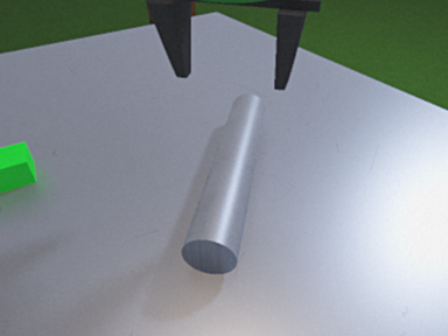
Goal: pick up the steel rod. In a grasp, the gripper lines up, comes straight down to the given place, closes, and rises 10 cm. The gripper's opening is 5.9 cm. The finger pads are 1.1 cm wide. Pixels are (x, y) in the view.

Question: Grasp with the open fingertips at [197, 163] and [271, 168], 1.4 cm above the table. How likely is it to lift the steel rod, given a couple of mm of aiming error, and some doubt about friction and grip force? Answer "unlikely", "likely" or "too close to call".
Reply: likely
